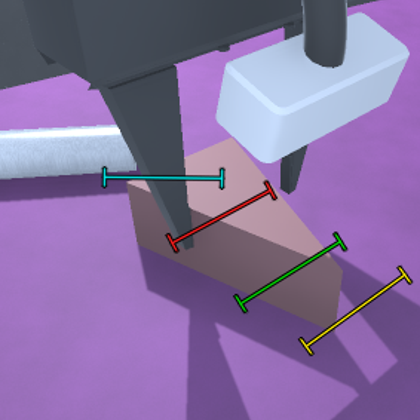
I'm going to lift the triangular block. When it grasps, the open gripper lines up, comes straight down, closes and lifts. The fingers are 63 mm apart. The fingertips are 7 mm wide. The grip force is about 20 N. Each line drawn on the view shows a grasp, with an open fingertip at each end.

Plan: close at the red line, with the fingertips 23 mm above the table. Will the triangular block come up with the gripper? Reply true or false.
true
